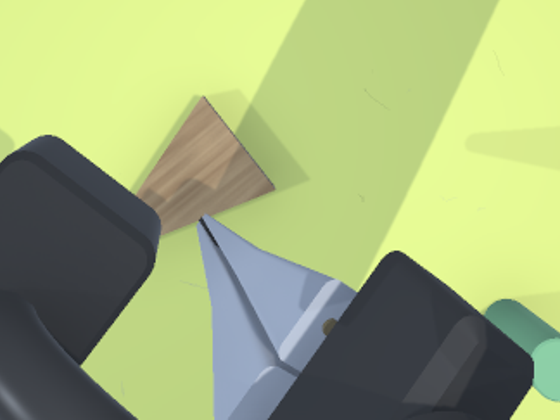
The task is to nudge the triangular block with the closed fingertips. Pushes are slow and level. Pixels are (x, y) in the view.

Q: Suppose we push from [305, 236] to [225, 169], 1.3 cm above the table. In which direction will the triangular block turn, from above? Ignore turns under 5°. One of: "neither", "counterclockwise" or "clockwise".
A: counterclockwise
